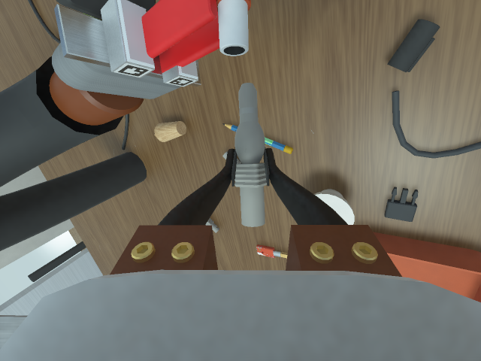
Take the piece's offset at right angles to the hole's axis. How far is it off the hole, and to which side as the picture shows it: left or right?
5.5 mm to the right

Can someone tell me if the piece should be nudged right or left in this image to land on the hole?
It should be nudged left.

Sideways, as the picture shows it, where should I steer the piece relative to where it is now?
Further left

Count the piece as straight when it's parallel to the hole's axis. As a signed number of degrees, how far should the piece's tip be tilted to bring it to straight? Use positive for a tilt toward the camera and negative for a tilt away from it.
+4°

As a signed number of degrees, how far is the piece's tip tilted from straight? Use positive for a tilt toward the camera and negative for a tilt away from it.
-4°

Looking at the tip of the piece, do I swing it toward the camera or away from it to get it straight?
Toward
